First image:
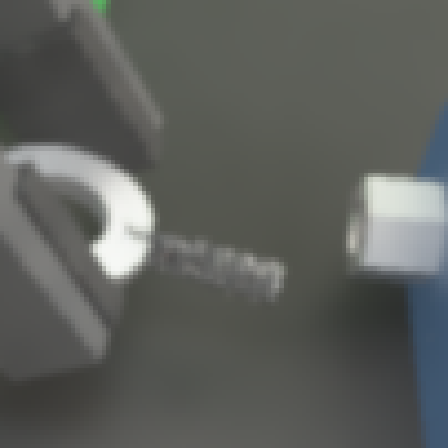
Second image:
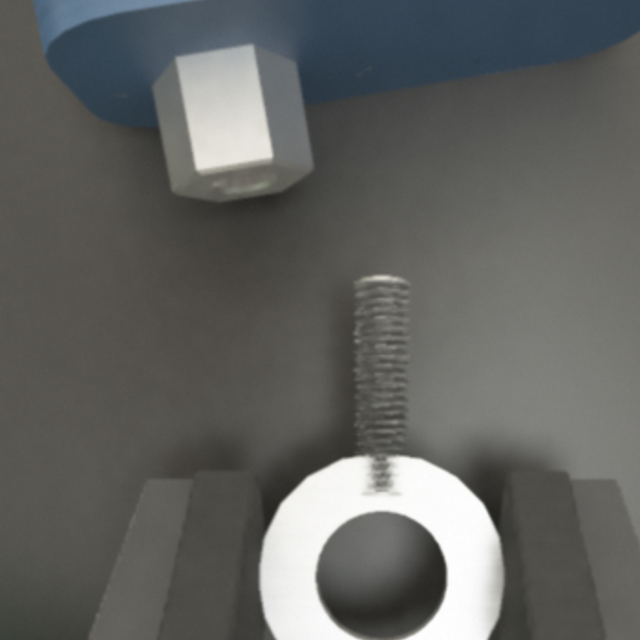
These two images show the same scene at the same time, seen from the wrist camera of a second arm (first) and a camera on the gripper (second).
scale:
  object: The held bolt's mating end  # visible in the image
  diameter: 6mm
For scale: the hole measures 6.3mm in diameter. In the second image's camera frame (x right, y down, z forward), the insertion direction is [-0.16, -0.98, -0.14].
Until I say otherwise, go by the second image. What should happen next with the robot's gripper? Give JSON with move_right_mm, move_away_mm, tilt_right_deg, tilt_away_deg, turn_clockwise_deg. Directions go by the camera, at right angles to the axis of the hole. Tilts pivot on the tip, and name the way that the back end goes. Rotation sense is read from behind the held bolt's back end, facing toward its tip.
{"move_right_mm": -12.4, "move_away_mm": 0.0, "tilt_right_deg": 10, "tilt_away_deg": 6, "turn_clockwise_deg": 0}
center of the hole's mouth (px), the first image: (356, 227)
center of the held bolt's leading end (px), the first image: (275, 285)
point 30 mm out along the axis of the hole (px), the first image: (144, 206)
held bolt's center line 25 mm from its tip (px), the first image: (100, 232)
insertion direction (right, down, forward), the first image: [0.99, 0.10, -0.03]
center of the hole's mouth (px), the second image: (243, 183)
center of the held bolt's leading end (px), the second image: (381, 282)
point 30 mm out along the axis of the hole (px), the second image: (295, 471)
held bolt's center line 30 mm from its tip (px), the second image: (381, 567)
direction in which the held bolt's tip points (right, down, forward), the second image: [0.00, -1.00, -0.04]
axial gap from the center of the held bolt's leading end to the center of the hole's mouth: 12.0 mm
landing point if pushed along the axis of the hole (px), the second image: (362, 164)
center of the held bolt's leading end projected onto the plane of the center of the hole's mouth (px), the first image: (362, 293)
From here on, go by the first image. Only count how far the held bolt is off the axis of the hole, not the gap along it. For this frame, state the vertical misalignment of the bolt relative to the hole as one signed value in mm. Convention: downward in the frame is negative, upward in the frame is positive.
-9.1 mm
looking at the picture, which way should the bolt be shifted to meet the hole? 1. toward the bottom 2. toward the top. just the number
2
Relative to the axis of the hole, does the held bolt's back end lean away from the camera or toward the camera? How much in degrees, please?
away, 2 deg
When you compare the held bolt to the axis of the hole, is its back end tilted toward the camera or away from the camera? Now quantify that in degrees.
away, 2 deg
